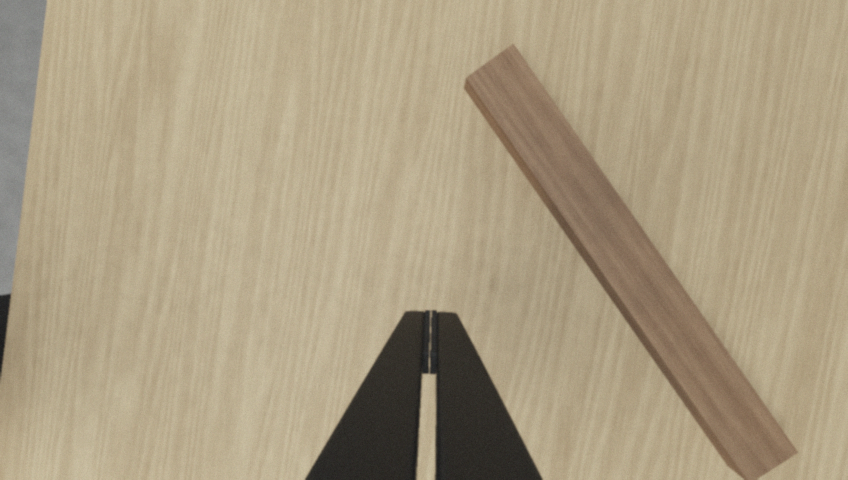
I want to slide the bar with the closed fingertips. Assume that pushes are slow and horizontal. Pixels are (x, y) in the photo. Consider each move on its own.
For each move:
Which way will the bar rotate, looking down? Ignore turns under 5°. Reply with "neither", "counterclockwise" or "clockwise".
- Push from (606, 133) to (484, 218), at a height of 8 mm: counterclockwise
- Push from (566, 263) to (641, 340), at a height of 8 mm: neither
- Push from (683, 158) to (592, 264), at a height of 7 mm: counterclockwise
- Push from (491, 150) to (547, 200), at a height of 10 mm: neither
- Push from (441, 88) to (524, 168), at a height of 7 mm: neither
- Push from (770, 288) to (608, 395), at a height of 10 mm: clockwise
